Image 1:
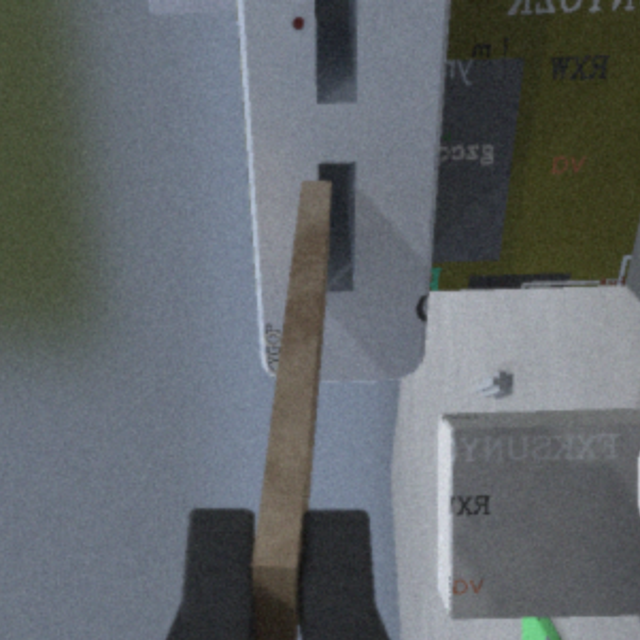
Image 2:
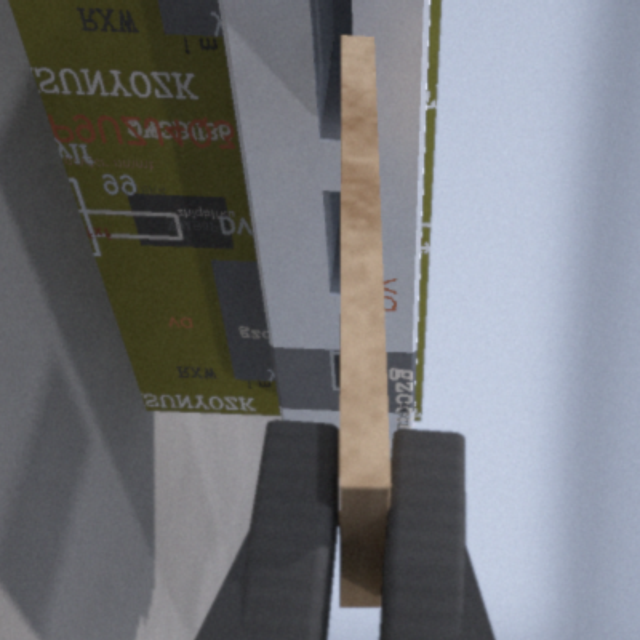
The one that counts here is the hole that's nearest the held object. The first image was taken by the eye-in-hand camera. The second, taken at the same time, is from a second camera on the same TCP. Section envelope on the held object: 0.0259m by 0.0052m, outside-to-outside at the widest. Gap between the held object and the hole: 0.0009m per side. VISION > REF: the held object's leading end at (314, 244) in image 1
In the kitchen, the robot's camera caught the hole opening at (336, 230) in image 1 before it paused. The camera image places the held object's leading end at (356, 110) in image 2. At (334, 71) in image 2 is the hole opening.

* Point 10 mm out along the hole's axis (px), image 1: (338, 258)
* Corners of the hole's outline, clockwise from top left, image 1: (317, 163), (356, 161), (354, 291), (319, 292)
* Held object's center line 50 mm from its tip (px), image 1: (296, 423)
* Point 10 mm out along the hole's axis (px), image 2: (329, 104)
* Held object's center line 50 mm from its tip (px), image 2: (359, 312)
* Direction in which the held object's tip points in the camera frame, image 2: [-0.05, -0.81, 0.58]
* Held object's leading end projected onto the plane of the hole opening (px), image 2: (359, 83)
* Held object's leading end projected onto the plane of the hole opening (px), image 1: (313, 222)

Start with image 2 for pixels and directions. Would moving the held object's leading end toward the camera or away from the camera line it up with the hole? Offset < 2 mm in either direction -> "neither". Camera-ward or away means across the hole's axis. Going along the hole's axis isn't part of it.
neither

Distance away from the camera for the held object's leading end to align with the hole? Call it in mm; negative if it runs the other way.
-1.2

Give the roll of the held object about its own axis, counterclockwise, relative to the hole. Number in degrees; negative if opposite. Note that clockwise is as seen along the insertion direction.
-3

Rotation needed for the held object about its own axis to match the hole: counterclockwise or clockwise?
Counterclockwise

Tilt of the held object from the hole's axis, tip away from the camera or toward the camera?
Away

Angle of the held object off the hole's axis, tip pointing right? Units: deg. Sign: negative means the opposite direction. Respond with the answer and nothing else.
-4

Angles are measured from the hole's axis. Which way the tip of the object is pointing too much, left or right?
It points too much to the left.

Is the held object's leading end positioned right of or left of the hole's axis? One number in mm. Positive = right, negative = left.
4.7

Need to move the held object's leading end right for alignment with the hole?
No
